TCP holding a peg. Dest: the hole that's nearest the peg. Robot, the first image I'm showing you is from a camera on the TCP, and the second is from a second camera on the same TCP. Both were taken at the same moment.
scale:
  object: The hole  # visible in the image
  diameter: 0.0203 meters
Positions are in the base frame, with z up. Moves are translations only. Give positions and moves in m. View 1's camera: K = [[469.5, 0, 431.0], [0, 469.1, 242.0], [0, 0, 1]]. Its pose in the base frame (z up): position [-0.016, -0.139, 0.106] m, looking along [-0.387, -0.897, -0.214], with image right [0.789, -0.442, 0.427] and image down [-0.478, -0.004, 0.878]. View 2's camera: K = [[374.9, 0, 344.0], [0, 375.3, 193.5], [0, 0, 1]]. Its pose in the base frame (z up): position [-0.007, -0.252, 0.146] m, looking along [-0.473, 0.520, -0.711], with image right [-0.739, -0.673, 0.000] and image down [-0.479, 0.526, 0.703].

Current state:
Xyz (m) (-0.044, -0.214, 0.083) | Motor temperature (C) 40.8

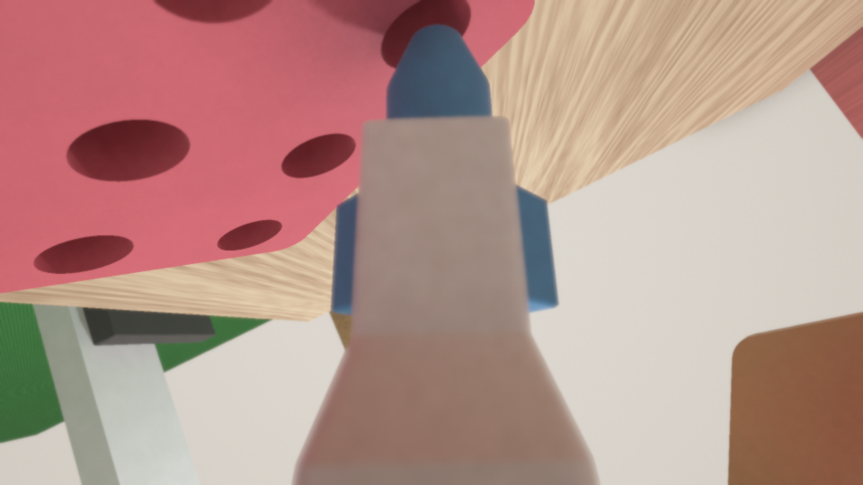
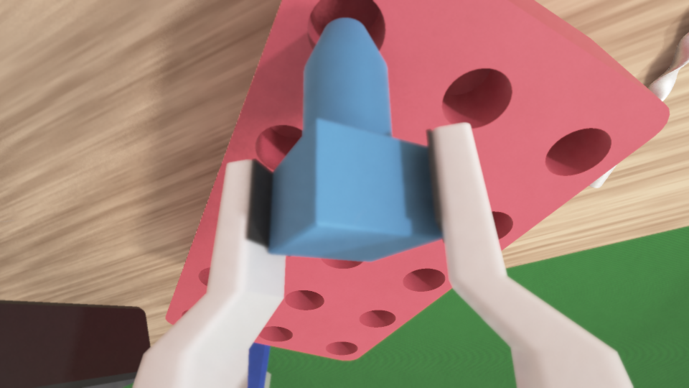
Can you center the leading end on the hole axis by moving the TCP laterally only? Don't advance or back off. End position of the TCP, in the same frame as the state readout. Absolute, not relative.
(-0.045, -0.214, 0.083)
